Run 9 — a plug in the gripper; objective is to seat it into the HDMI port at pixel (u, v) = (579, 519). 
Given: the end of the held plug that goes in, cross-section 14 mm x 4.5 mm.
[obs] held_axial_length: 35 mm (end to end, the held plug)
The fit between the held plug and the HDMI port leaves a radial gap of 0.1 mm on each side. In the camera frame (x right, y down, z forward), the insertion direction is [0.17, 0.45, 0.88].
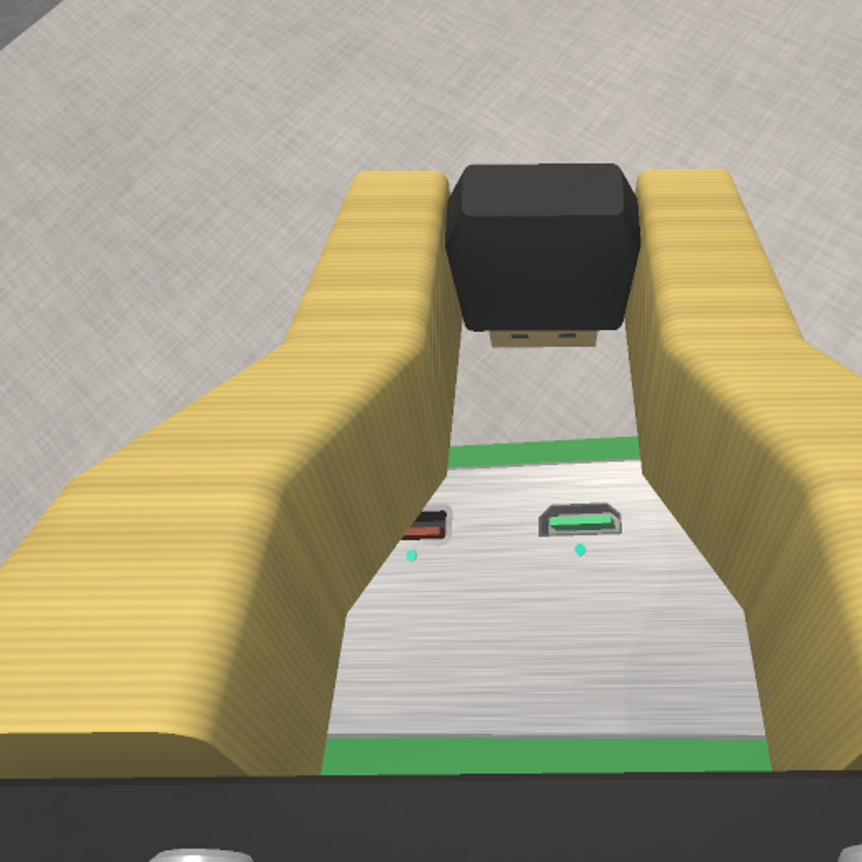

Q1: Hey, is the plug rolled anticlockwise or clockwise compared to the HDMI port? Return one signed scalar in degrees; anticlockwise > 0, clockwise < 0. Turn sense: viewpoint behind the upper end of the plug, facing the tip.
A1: 0
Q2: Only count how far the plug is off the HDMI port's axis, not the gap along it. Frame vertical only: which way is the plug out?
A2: Toward the top
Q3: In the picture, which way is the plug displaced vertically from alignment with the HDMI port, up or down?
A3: Up
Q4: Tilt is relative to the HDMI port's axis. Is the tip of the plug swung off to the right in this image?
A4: No.
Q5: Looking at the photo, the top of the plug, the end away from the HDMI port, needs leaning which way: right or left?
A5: left
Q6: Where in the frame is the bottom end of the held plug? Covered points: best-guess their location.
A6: [543, 332]
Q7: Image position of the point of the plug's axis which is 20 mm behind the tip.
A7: [543, 264]
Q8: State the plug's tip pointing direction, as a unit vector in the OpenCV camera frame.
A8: [0.00, 0.45, 0.89]
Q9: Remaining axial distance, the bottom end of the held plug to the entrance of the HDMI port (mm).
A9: Unclear when looking along the axis: about 38 to 53 mm. A side view would settle it.
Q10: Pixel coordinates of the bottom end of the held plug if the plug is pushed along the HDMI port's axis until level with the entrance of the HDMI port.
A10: [584, 422]
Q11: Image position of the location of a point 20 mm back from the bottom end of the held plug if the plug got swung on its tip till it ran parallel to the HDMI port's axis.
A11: [513, 265]
